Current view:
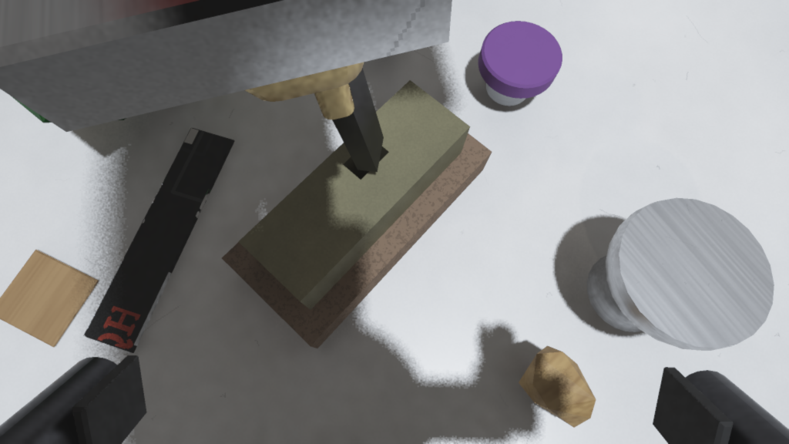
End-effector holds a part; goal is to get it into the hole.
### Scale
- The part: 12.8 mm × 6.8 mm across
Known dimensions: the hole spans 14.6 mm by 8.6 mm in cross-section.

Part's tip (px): (370, 153)
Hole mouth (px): (366, 158)
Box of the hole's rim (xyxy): [342, 137, 389, 179]
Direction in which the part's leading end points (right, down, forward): [0.12, 0.25, 0.96]
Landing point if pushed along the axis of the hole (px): (371, 159)
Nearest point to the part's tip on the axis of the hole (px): (365, 152)

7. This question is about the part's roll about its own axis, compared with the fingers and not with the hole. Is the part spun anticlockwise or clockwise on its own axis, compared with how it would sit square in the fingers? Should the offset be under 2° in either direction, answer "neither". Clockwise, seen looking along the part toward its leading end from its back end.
Clockwise

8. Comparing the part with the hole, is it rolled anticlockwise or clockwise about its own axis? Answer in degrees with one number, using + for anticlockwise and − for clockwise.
33

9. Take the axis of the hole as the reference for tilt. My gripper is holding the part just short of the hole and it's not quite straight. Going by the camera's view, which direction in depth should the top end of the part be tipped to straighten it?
Away from the camera

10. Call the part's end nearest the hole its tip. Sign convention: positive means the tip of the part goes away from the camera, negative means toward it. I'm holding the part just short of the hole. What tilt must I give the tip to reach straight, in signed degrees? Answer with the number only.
-3
